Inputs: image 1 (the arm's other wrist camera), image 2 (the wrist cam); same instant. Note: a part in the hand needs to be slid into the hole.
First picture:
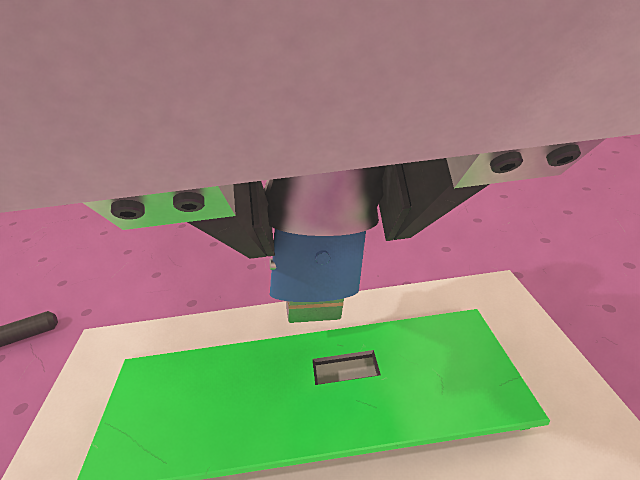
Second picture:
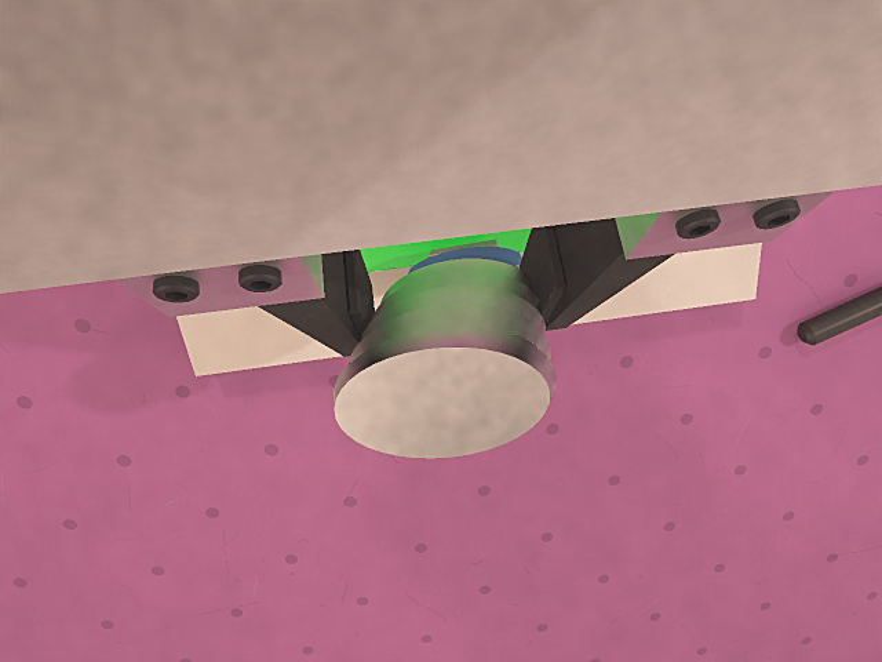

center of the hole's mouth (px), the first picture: (345, 366)
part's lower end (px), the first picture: (313, 314)
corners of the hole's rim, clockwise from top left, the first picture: (314, 360), (371, 352), (377, 373), (317, 382)
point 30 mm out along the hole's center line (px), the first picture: (339, 298)
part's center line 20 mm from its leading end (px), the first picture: (317, 266)
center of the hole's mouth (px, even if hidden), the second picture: (427, 203)
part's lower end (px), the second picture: (466, 256)
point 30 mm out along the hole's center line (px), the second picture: (434, 223)
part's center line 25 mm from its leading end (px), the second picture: (460, 286)
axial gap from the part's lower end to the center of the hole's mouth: 12.5 mm
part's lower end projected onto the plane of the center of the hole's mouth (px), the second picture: (460, 246)
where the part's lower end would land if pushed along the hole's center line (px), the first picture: (316, 339)
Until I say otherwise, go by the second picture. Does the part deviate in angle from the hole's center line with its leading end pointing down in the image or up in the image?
up
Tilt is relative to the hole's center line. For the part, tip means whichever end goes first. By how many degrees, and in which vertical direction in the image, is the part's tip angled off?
2° up
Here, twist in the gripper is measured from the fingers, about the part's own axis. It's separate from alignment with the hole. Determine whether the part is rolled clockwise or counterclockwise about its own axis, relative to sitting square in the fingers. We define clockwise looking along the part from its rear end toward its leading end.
counterclockwise
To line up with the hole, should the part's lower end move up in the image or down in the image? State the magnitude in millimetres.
12.7 mm up
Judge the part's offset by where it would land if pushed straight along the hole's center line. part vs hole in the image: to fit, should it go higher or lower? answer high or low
high
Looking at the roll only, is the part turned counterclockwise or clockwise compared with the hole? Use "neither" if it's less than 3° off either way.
counterclockwise
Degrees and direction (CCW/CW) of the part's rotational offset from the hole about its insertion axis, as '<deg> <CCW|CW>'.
4 CCW
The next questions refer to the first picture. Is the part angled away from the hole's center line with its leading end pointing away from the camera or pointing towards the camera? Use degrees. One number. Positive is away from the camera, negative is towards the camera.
-1
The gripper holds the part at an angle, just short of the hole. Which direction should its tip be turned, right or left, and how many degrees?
Right, 10 degrees
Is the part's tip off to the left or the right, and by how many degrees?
The left, 10°
